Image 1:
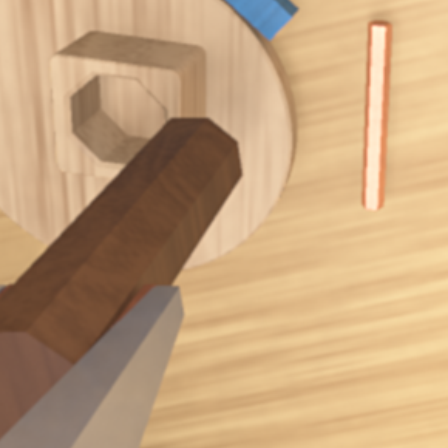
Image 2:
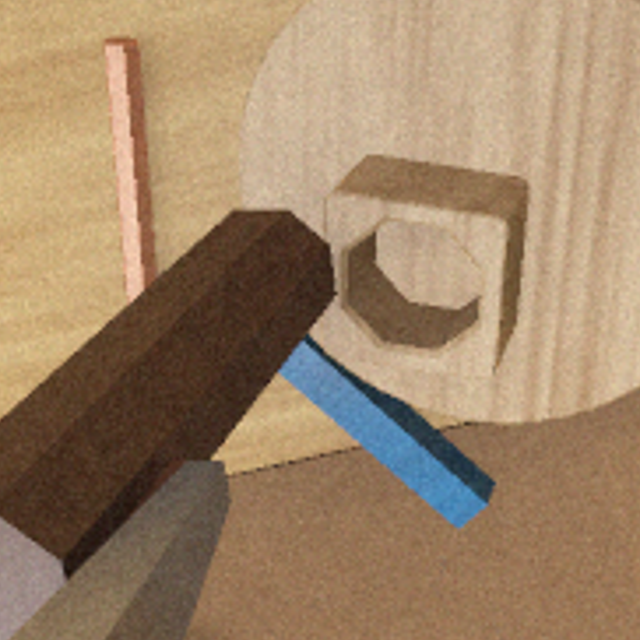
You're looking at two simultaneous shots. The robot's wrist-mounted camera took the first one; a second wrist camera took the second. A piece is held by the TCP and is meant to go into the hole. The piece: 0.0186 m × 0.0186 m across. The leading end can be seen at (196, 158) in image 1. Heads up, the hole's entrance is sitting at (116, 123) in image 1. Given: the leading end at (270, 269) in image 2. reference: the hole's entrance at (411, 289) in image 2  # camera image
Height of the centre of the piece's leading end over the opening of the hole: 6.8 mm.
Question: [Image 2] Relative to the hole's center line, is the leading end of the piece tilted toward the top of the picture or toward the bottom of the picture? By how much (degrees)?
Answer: 0 deg

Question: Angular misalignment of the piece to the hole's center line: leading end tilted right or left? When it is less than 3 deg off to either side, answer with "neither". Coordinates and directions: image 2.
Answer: neither

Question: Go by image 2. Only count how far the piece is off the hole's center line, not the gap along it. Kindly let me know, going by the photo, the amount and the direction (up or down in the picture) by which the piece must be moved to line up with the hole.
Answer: Down, 5.5 mm

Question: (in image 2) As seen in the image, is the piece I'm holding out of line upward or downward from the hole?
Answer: upward
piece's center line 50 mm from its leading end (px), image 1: (104, 275)
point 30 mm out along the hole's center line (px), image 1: (55, 179)
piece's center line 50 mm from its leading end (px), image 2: (120, 432)
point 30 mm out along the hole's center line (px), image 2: (355, 376)
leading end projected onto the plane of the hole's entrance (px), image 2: (285, 253)
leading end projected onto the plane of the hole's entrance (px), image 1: (206, 146)

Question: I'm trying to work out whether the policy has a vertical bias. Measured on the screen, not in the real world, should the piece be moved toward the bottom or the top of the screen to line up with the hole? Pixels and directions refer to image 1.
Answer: Top
